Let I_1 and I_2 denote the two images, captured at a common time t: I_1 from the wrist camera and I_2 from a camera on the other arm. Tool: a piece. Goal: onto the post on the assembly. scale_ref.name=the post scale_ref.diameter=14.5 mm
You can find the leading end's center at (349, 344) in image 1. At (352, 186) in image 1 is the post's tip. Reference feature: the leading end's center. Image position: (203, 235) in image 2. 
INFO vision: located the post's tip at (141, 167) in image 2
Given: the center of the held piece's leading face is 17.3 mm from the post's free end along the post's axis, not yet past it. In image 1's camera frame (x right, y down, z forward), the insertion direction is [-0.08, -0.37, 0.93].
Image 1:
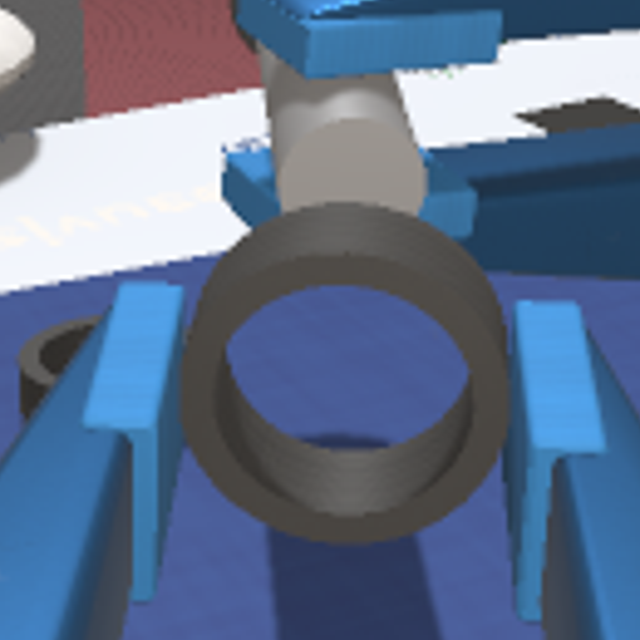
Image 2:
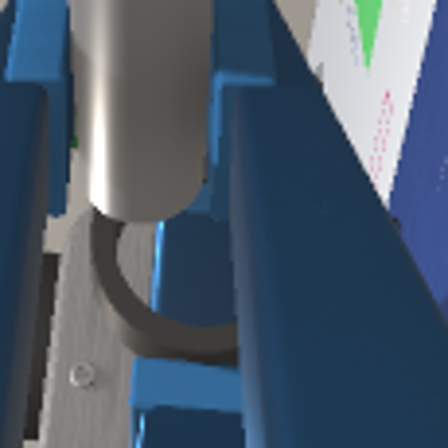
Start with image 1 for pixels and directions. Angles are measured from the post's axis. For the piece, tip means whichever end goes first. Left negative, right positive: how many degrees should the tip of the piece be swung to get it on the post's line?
-8°
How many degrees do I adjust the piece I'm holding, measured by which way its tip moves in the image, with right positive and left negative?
-8°
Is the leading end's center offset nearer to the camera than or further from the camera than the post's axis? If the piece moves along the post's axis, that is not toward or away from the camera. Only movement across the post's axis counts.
further
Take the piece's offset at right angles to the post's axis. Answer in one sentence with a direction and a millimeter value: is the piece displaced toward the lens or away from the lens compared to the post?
It is displaced 6.9 mm away from the lens.
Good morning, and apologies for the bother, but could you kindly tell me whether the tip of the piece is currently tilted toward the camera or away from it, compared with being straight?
Away
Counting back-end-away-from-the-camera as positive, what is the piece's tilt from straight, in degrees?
-3 degrees
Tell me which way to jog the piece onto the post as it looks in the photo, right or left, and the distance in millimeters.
Right, 3.3 millimeters
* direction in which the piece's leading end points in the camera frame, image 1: [0.07, -0.35, 0.94]
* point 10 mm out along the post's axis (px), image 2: (142, 212)
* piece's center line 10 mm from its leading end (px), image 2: (201, 264)
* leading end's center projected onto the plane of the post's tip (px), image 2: (207, 159)
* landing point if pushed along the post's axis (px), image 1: (332, 255)
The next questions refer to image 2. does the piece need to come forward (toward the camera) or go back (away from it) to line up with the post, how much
forward, 1.3 mm
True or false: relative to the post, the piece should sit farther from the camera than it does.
False
